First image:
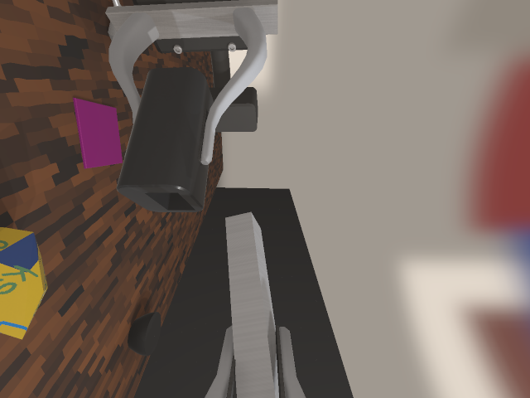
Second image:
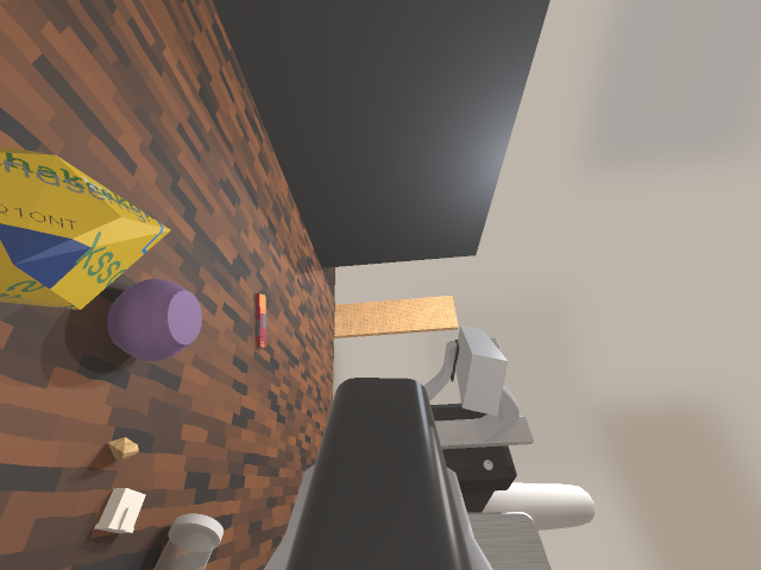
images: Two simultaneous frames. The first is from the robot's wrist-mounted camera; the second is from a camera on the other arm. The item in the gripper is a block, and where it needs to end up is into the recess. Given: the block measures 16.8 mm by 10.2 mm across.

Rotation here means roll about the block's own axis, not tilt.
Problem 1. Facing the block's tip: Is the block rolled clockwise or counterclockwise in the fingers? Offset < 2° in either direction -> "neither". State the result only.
clockwise
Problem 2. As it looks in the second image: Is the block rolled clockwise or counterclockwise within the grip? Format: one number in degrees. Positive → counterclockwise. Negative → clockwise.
-13.1
